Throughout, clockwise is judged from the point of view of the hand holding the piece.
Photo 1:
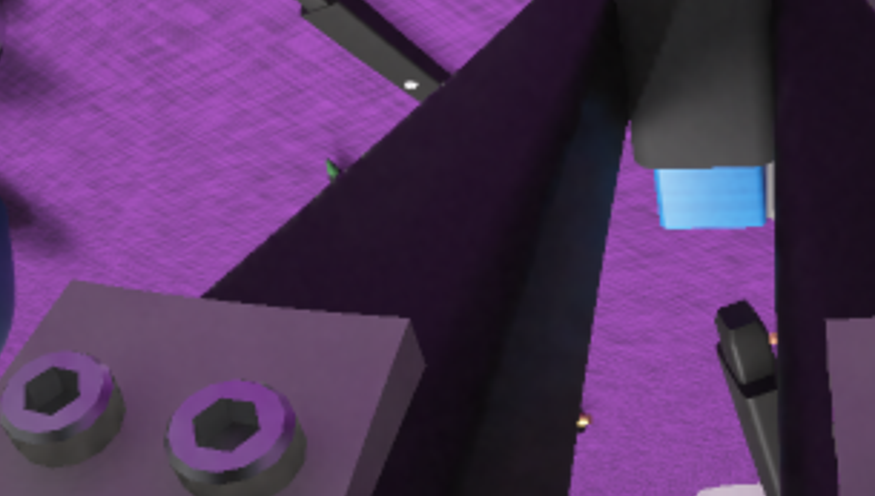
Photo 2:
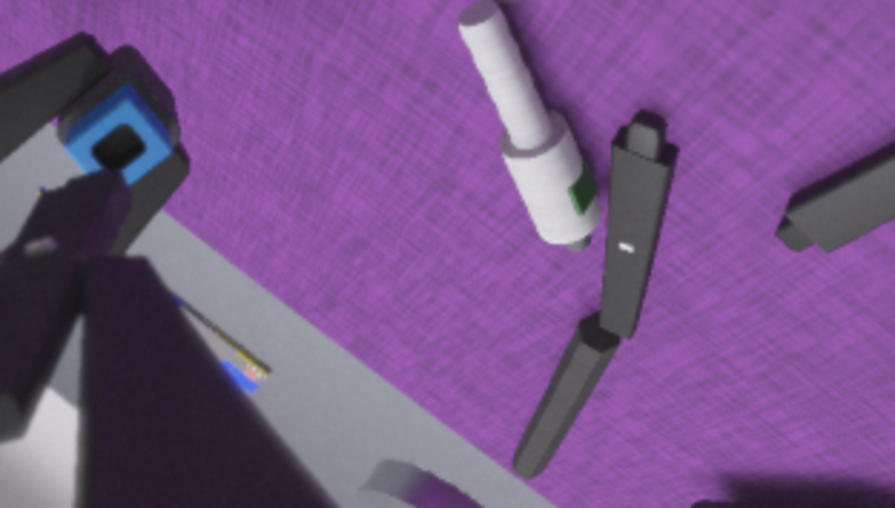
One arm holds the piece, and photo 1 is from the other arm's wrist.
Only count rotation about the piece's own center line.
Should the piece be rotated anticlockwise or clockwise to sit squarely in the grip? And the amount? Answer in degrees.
Clockwise, 18 degrees
